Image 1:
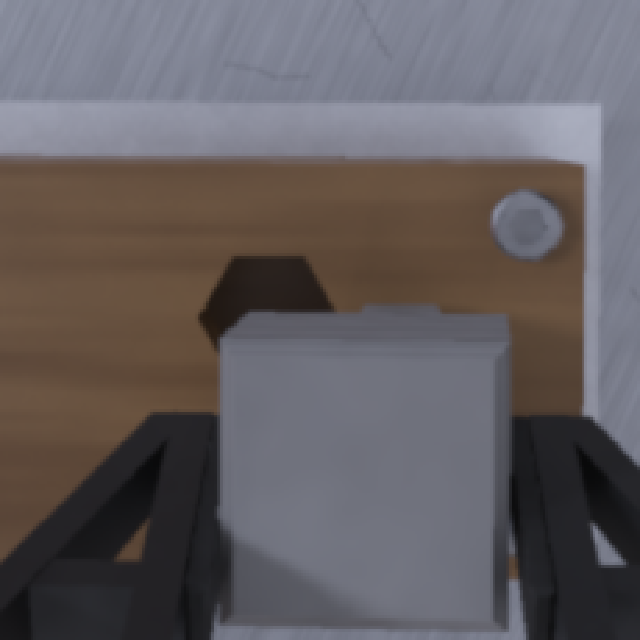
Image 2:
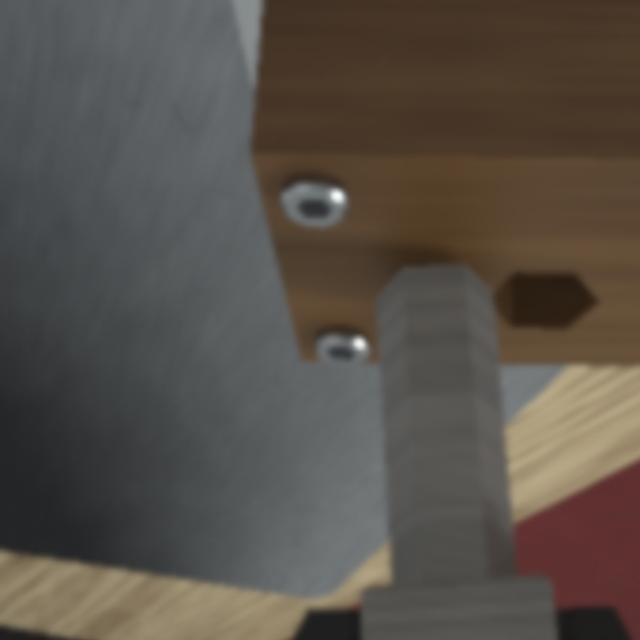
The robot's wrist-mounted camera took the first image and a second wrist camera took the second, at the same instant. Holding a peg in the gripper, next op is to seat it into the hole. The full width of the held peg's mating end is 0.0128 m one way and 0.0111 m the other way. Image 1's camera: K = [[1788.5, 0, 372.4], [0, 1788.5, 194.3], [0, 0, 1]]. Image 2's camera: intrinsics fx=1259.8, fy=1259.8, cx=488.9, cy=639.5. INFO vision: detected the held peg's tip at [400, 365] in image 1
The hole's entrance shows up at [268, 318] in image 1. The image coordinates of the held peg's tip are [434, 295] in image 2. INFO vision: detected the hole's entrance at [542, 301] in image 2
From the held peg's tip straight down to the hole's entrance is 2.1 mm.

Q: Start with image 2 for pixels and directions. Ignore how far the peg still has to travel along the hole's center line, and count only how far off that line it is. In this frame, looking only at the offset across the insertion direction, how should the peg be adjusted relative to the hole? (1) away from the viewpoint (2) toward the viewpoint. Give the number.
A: 1

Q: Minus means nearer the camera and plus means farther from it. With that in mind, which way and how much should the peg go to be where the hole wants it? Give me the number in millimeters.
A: +4.1 mm

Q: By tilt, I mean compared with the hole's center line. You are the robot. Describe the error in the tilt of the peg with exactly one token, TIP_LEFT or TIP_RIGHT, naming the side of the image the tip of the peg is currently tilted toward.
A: TIP_LEFT

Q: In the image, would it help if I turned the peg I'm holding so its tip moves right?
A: Yes
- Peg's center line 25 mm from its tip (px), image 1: [386, 412]
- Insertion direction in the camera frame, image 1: [-0.02, -0.04, 1.00]
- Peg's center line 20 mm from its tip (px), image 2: [446, 462]
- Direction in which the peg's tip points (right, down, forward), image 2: [-0.07, -0.95, 0.31]
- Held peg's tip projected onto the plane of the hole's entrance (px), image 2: [435, 279]
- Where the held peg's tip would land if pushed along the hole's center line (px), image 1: [399, 362]
